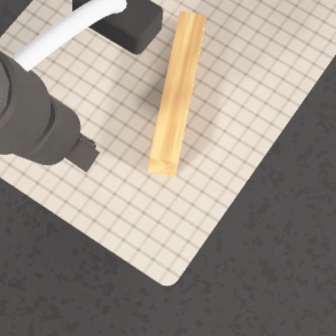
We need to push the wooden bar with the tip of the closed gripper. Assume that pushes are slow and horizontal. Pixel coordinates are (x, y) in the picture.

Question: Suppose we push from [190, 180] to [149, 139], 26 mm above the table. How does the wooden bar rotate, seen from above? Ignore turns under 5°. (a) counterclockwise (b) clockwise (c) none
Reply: b
